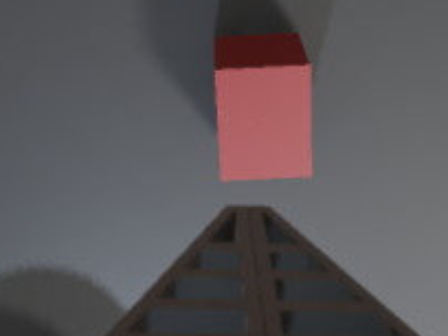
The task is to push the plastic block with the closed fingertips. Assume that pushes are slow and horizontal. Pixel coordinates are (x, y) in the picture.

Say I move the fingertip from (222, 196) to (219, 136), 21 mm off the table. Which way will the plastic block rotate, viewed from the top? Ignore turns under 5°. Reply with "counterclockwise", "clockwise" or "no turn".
clockwise
